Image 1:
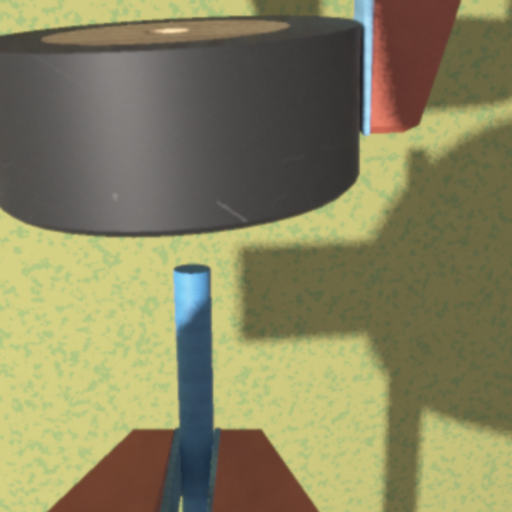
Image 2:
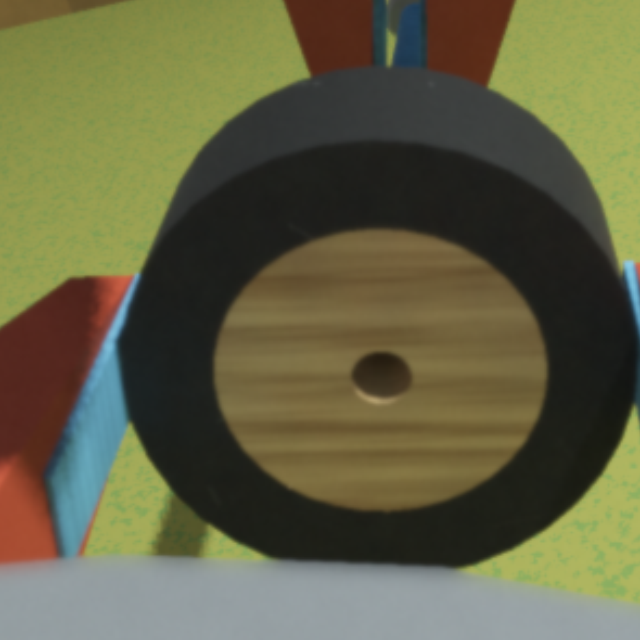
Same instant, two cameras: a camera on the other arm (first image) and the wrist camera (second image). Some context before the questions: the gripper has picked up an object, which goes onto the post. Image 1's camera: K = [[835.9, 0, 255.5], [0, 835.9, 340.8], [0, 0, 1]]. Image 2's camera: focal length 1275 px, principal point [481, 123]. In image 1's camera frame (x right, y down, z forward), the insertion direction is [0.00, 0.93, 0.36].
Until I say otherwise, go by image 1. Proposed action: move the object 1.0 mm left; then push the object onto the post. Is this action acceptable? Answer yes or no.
No. That move goes the wrong way. Tilt the object's rear end 3 degrees right and 4 degrees away from the camera, pivoting on its leading end. Move the object 1.0 mm right. Then push it straight on.
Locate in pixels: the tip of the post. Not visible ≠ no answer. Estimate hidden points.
[192, 268]
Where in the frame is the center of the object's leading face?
[179, 184]
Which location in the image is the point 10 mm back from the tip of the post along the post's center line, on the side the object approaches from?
[189, 175]
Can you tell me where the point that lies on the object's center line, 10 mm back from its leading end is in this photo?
[171, 84]
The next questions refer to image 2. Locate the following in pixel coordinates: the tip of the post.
[385, 216]
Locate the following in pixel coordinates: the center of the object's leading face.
[388, 273]
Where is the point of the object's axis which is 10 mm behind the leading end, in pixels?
[384, 339]
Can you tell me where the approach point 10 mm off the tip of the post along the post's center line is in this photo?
[375, 279]
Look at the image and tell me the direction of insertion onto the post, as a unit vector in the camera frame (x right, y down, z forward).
[0.01, -0.45, 0.89]
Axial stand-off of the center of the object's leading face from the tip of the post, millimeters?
9.0 mm
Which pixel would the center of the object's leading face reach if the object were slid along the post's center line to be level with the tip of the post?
[396, 217]
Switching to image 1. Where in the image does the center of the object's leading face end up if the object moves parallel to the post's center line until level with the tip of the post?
[182, 268]
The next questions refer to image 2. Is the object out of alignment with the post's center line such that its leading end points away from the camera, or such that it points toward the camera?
away
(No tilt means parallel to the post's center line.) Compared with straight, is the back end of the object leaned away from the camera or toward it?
Toward the camera
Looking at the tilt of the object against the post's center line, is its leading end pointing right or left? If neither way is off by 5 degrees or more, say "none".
none
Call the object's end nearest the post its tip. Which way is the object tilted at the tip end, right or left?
Left
